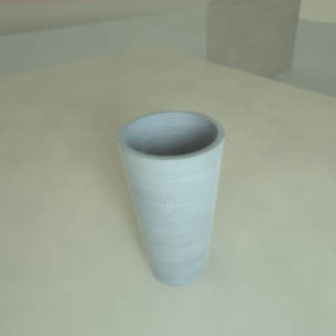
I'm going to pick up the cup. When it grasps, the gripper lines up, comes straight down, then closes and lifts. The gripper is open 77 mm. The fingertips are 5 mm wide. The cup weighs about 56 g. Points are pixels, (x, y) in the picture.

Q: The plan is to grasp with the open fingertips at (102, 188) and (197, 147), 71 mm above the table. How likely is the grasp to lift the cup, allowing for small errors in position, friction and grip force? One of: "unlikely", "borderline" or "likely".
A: unlikely
